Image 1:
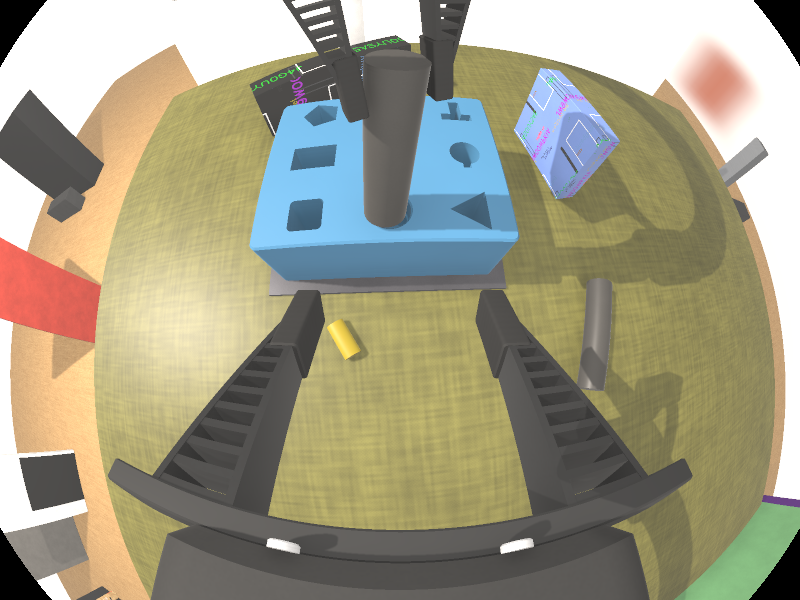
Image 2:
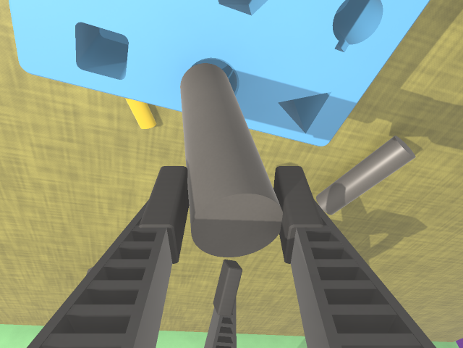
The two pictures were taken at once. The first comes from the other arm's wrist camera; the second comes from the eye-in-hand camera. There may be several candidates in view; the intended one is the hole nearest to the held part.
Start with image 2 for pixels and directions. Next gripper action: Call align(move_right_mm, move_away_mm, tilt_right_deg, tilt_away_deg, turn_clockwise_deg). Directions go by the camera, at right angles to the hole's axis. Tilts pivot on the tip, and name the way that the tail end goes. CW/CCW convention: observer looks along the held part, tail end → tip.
align(3.8, -1.3, -6, 6, 0)

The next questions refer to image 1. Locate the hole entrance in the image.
x=390, y=209

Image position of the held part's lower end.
x=384, y=210

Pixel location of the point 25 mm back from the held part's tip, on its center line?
x=386, y=182

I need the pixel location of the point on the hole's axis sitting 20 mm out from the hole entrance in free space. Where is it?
x=389, y=191

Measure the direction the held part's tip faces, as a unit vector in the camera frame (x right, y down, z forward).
[-0.09, 0.38, 0.92]

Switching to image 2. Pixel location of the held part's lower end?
x=205, y=88

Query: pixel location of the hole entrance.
x=212, y=84

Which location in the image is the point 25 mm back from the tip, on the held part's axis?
x=210, y=109

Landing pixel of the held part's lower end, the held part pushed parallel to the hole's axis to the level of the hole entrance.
x=205, y=86

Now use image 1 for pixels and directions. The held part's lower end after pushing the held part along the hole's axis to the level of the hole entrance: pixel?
x=385, y=212
